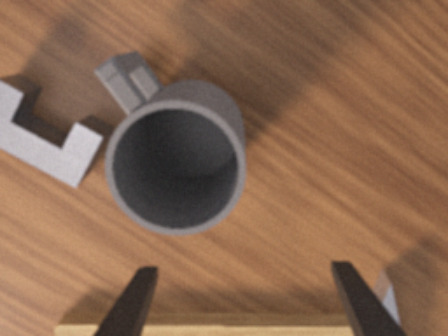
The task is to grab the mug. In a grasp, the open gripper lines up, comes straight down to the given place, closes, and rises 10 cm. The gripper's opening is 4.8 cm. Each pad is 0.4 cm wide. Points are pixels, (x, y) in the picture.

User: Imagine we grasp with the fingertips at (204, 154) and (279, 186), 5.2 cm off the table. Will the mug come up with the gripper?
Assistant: Yes
